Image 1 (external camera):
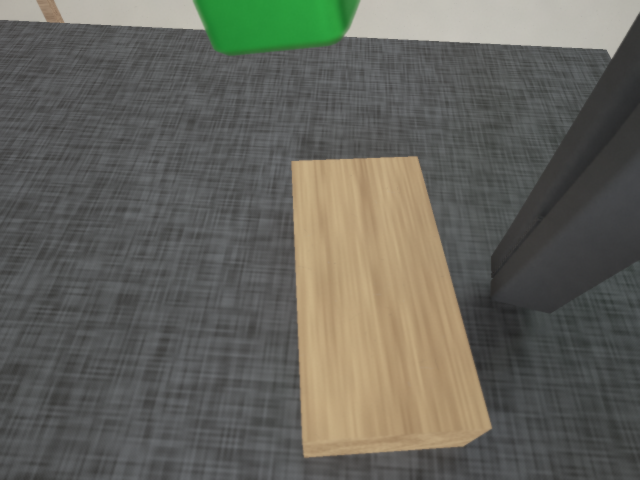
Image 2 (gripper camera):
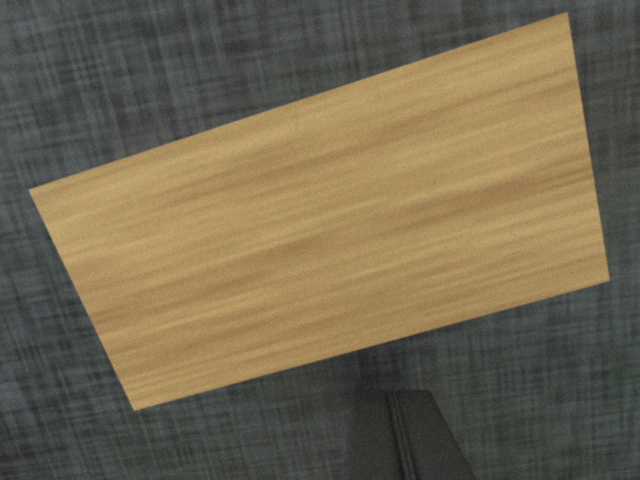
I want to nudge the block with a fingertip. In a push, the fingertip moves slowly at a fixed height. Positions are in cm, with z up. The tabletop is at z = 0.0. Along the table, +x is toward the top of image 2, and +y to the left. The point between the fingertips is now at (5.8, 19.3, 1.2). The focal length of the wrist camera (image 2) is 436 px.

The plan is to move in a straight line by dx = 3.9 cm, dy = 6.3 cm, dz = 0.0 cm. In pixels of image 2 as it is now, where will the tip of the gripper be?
(148, 292)

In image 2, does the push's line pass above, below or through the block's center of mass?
Below it

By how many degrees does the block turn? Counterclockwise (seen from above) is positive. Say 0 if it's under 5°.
-27
